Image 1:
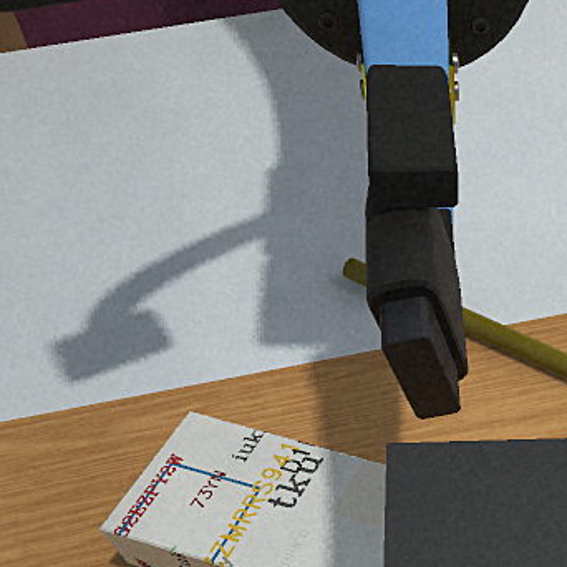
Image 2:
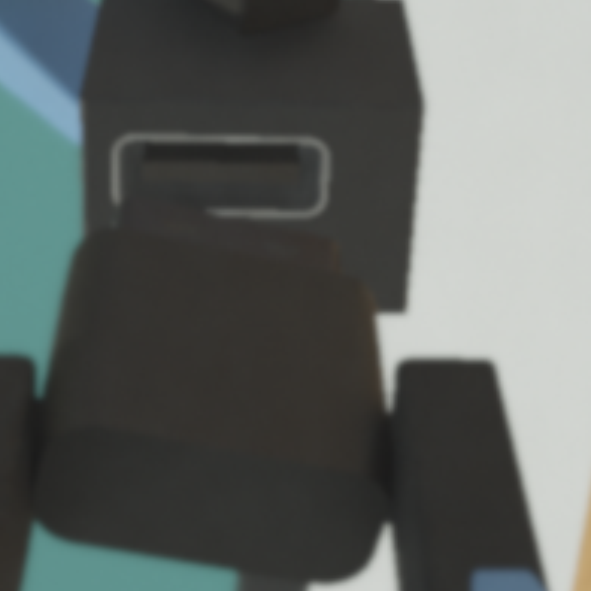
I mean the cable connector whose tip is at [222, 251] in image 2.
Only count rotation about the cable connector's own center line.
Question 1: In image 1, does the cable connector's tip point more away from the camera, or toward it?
toward
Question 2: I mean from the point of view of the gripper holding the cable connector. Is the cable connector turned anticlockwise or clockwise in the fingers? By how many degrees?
13° clockwise
